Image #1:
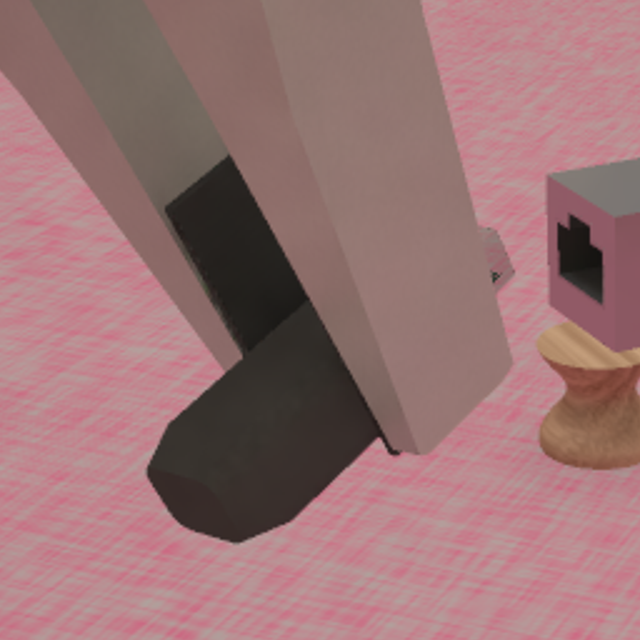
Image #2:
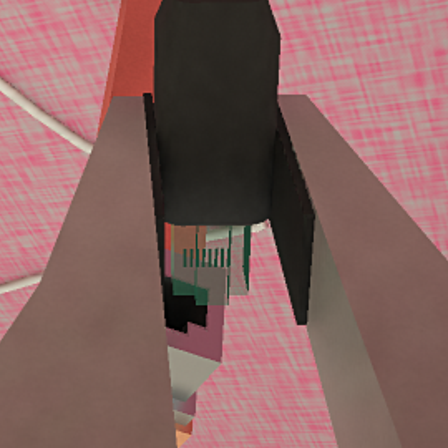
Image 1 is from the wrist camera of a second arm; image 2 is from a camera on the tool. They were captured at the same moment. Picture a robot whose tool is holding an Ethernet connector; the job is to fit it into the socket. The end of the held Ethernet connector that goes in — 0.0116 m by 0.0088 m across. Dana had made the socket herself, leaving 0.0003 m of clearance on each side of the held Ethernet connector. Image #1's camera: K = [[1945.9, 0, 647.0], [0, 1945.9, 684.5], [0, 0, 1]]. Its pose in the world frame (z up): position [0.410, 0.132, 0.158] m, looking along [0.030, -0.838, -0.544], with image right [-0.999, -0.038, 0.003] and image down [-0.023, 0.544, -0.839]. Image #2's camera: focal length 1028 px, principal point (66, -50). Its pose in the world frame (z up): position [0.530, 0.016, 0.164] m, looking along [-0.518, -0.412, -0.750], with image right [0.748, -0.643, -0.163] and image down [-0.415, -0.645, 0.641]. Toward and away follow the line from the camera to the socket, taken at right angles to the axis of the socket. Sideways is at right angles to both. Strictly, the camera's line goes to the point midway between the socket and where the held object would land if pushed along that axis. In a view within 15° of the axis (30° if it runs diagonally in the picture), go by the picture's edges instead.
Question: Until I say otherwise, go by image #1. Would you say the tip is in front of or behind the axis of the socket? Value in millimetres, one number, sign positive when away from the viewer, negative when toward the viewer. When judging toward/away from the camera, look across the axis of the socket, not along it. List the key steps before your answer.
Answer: Image #1: tip at (474, 246), socket at (580, 263)
Image #2: tip at (208, 282), socket at (174, 298)
Let g be the gap along the axis, d the offset away from image #1's camera, and s the offset downward in image #1
s ≈ -4.5 mm
In image #1 it looks 12.5 mm out along the axis: 0.9 g + 0.43 d = 12.5
In image #2 it looks 2.7 mm across the axis (right is positive): 0.64 d - 0.77 s = 2.7
Solving: g = 14.5 mm, d = -1.2 mm
Answer: -1.2
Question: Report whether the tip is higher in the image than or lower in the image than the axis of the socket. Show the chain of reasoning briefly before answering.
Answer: Tip at (474, 246), socket at (580, 263)
Gap along the axis ≈ 14.5 mm
Pushed straight in, it lands at (577, 226)
Its miss has a component of 36.3 px toward the top of the picture
Scale that way ≈ 8.03 px/mm
Offset = 36.3 / 8.03 = 4.5 mm
Answer: Higher
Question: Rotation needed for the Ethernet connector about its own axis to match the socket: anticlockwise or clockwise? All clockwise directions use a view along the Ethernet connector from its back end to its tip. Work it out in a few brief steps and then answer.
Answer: Across its tip, its midline runs from (460, 215) to (487, 275)
Matched to the socket, that would run from (463, 216) to (485, 275)
So it's rolled about 5° anticlockwise
Answer: Clockwise
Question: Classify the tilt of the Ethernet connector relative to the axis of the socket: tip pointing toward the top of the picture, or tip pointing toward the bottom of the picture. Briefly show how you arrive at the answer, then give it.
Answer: Tip at (474, 246)
50 mm back along its center line: (197, 501)
If it were straight, that would be at (74, 321)
The difference has a component of 198.0 px toward the bottom of the picture
At about 9.01 px/mm, that's 198.0 / 9.01 = 22.0 mm
Its back end leans asin(22.0 / 50) = 26° that way, so its tip points toward the top of the picture
Answer: Up
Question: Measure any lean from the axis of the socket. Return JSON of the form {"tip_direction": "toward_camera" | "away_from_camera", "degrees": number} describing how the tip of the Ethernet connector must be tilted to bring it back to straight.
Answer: {"tip_direction": "toward_camera", "degrees": 13}
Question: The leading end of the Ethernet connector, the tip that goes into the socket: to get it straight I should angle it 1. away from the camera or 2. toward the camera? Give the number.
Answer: 2
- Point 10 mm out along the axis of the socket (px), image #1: (510, 276)
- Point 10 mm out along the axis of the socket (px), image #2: (196, 269)
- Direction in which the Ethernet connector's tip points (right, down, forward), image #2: [0.03, 0.93, 0.36]
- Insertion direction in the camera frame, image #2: [-0.30, 0.69, 0.66]
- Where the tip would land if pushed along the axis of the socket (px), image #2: (175, 323)
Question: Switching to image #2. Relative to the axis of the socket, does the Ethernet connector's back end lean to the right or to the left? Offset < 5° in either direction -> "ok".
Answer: Left
